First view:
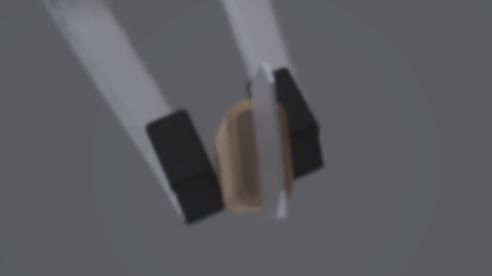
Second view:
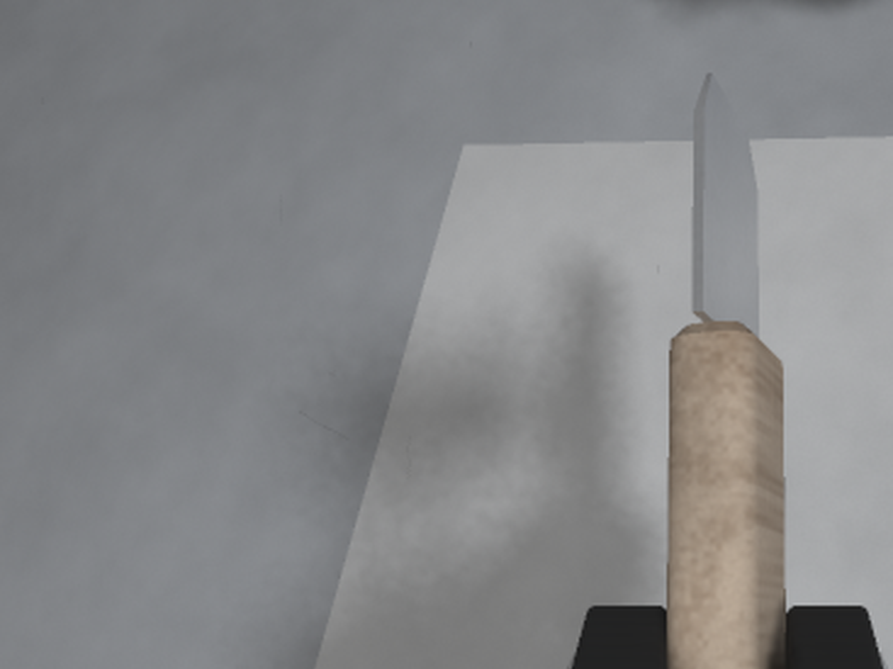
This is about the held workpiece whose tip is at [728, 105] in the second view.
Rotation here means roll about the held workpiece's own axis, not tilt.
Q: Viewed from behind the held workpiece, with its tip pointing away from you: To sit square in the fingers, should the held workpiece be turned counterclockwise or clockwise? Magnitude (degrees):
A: Clockwise, 17 deg

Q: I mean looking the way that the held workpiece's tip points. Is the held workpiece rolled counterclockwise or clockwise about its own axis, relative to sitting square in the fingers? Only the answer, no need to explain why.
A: Counterclockwise

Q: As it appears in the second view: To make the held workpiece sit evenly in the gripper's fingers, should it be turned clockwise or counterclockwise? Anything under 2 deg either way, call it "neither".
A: Clockwise

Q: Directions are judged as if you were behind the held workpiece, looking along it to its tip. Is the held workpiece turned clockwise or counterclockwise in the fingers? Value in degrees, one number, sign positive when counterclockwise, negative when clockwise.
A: 17

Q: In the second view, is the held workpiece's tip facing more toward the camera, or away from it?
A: Away
